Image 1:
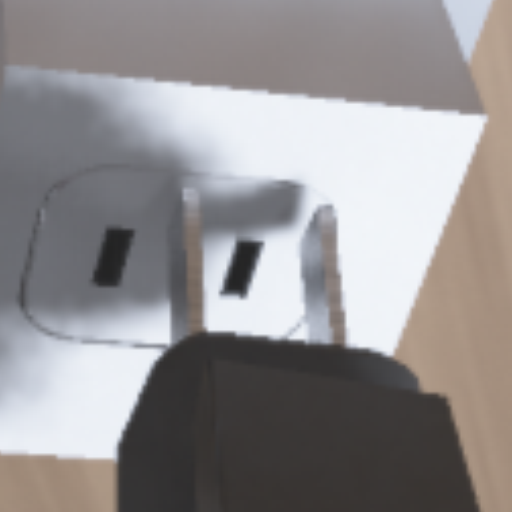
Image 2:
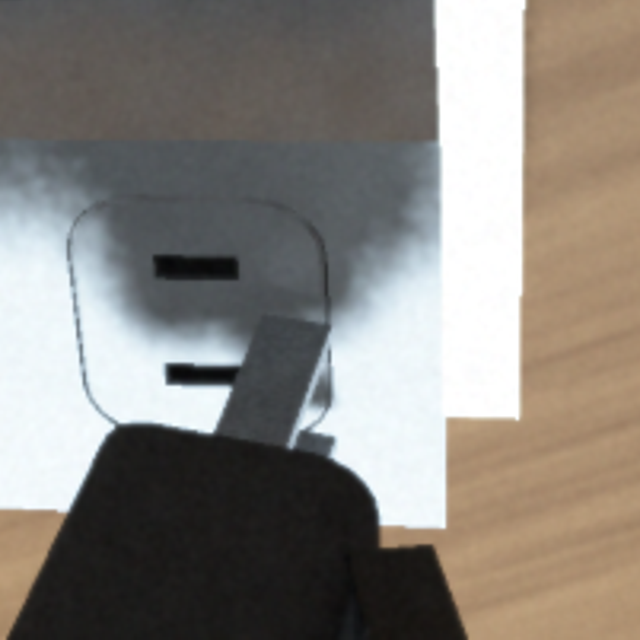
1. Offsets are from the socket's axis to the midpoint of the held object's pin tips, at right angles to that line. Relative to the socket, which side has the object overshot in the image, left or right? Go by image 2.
Right
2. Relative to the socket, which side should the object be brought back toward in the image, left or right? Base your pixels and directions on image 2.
Left
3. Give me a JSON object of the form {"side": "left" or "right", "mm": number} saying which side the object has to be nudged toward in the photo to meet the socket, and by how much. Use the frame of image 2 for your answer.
{"side": "left", "mm": 9.4}
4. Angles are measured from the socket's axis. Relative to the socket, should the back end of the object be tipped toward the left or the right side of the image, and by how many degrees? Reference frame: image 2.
Toward the right side, 12 degrees
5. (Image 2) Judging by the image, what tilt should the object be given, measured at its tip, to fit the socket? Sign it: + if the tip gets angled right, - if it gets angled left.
-12°
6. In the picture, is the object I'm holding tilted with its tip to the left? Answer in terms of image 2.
No
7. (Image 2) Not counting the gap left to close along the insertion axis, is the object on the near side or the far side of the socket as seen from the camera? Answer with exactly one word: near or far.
far
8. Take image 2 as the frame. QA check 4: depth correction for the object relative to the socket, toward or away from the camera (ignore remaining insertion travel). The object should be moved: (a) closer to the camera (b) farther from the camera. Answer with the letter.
a
